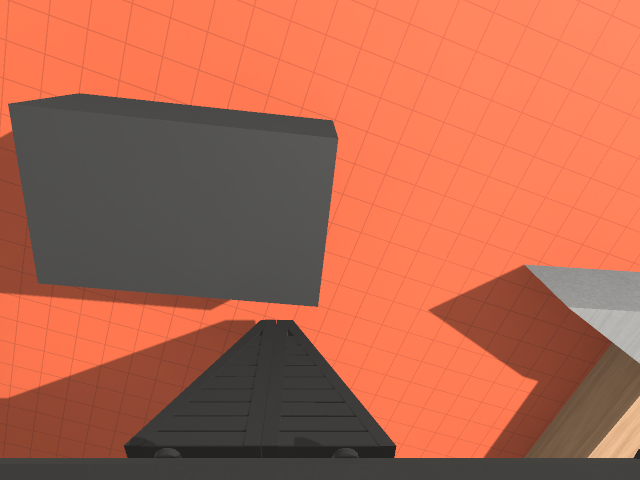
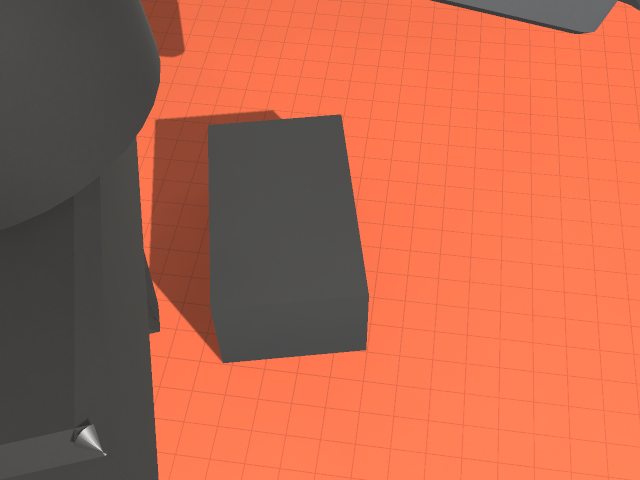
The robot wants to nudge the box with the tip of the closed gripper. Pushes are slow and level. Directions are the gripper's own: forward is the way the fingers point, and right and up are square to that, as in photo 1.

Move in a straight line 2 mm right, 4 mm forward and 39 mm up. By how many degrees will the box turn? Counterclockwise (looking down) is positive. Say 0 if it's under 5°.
25

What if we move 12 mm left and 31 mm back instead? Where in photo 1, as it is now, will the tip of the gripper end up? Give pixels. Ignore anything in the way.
(217, 429)
